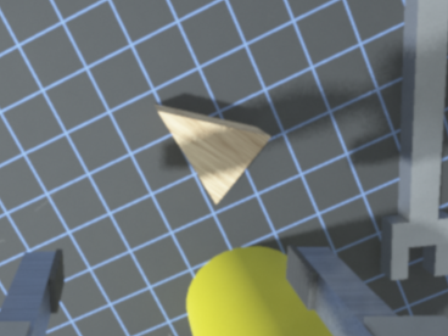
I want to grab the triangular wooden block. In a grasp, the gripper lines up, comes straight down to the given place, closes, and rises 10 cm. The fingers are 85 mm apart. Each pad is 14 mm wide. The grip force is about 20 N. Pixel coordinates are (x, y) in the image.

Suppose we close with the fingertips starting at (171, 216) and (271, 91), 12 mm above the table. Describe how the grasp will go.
It's held firmly, and lifts cleanly.
